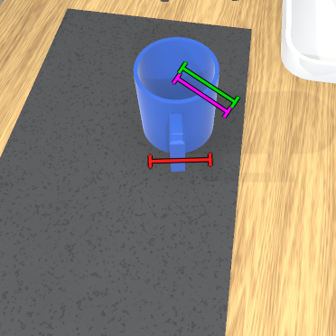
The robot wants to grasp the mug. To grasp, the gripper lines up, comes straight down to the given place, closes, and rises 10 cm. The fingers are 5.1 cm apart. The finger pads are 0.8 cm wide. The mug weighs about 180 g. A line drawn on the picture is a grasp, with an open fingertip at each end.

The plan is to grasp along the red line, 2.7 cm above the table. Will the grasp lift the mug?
Yes.
